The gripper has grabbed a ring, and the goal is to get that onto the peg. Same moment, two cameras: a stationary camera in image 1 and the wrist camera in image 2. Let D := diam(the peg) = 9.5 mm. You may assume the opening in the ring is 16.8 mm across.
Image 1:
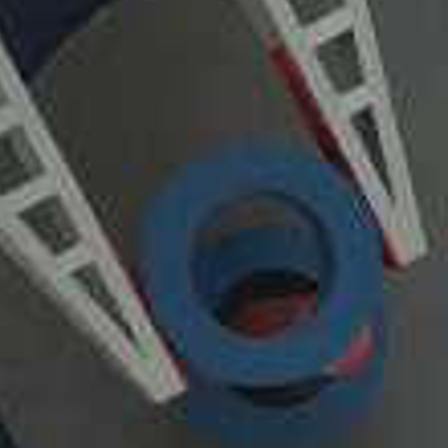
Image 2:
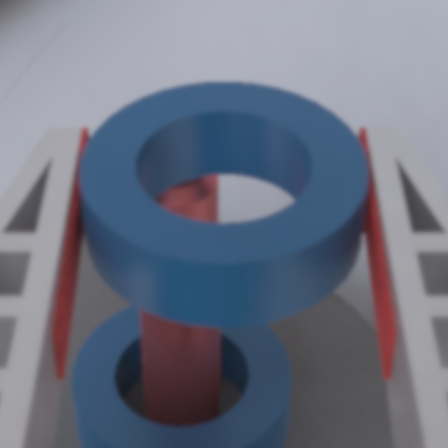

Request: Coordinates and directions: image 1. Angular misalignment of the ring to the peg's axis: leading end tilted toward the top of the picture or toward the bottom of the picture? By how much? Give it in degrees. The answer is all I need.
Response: 0.0 deg
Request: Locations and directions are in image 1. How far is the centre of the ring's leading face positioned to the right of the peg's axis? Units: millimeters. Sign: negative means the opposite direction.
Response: -10.2
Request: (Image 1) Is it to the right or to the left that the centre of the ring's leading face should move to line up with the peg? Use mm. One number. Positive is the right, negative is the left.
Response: 10.2
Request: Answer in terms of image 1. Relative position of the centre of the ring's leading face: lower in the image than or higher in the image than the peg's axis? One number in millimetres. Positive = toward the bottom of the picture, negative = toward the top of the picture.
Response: -7.5
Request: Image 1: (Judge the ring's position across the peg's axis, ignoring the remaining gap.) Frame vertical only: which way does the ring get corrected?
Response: Toward the bottom
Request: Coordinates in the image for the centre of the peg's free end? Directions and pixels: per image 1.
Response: (333, 332)
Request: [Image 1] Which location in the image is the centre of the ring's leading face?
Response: (248, 266)
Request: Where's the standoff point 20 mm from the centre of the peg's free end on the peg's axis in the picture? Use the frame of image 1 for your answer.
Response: (371, 329)
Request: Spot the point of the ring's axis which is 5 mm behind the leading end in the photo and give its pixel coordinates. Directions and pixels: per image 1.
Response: (257, 264)
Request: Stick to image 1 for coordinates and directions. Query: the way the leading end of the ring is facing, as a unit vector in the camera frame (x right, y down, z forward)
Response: [-0.23, -0.05, 0.97]
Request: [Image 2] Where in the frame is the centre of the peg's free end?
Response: (175, 168)
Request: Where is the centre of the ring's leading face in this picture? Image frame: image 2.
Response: (223, 228)
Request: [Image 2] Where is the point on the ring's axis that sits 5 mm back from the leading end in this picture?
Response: (223, 189)
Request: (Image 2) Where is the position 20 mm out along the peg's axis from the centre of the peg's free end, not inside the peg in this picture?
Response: (169, 8)
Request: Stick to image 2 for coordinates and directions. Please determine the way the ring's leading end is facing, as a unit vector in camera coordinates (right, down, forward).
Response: [0.00, 0.78, 0.63]
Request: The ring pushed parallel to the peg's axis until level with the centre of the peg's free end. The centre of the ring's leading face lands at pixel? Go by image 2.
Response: (223, 241)
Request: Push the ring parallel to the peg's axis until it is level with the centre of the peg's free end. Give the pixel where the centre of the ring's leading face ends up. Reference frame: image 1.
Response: (245, 266)
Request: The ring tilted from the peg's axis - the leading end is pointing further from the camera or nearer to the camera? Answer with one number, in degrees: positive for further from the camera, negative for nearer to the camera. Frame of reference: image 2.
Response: 0.0
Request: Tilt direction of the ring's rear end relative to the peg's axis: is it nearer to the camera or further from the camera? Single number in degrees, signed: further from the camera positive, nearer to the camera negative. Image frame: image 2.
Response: 0.0
